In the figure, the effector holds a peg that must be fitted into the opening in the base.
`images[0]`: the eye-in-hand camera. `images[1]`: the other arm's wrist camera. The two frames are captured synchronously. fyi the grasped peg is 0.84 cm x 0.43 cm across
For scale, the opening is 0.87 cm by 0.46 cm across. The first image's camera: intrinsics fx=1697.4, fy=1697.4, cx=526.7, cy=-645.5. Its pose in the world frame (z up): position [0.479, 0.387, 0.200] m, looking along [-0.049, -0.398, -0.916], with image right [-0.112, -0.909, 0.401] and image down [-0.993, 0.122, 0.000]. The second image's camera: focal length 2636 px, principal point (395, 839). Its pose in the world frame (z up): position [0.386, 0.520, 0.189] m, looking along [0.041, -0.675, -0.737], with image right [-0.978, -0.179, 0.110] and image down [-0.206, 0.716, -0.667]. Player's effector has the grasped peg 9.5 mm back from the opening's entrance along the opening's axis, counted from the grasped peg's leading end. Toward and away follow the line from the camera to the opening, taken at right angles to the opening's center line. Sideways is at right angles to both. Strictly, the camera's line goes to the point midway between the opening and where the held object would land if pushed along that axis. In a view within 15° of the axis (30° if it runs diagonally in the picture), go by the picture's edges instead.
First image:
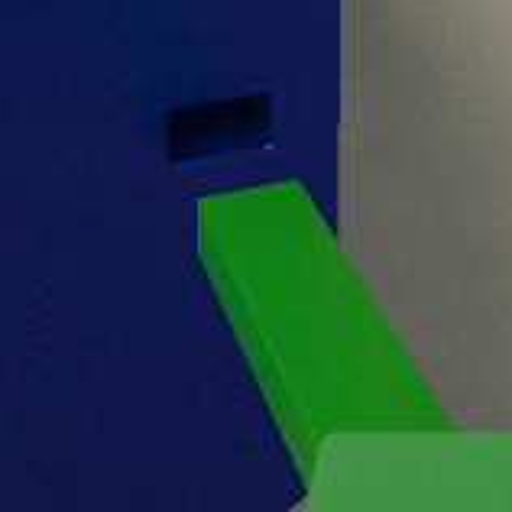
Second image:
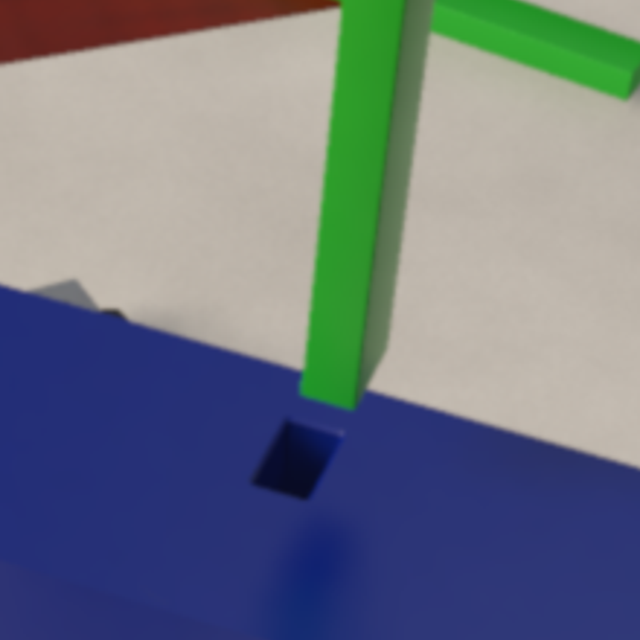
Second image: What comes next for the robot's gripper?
Move the peg 3 mm left and 1 mm to the far side. Then push it straight in.
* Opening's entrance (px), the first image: (221, 129)
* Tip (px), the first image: (249, 215)
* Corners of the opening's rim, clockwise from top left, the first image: (170, 111), (271, 94), (270, 147), (170, 166)
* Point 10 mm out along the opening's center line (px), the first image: (250, 181)
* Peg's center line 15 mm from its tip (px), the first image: (301, 311)
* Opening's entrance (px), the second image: (297, 457)
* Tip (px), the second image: (344, 370)
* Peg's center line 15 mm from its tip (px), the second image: (365, 201)
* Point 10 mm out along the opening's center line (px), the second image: (308, 354)
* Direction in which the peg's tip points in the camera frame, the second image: [-0.11, 0.67, 0.74]
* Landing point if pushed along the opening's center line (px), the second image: (333, 468)
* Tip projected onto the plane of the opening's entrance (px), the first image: (221, 164)
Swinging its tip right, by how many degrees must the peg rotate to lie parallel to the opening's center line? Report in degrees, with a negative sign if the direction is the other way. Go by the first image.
0
